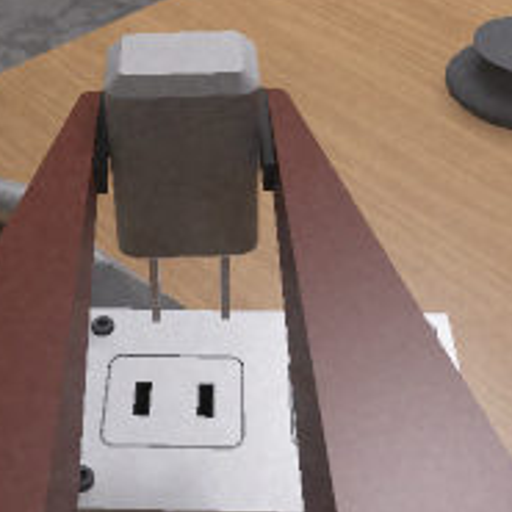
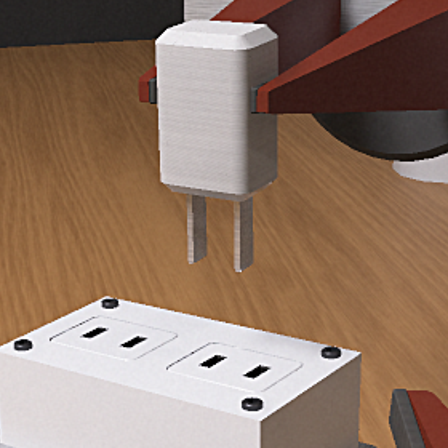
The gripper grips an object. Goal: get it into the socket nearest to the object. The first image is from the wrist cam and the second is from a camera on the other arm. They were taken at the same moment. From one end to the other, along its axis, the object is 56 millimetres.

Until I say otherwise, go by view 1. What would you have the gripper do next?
Tilt the object's top 3 degrees closer to the camera, pivoting on its tip. Roll it 3 degrees clockwise, as seen from its top. Shift the object 3.8 mm left. Then guide it straight in.
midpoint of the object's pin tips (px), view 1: [191, 310]
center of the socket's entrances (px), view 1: [174, 399]
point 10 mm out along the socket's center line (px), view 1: [172, 366]
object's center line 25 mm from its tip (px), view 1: [187, 205]
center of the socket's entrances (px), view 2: [234, 366]
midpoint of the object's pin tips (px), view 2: [220, 264]
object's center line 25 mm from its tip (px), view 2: [218, 162]
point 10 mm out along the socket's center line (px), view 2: [234, 328]
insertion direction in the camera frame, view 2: [0.04, 0.92, 0.38]
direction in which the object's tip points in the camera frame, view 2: [0.05, 0.91, 0.42]
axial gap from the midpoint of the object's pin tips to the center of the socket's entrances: 25.6 mm
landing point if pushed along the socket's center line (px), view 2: [221, 363]
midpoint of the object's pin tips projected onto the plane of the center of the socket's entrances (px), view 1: [193, 399]

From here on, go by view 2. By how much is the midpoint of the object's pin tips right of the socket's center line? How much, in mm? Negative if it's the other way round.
-3.2
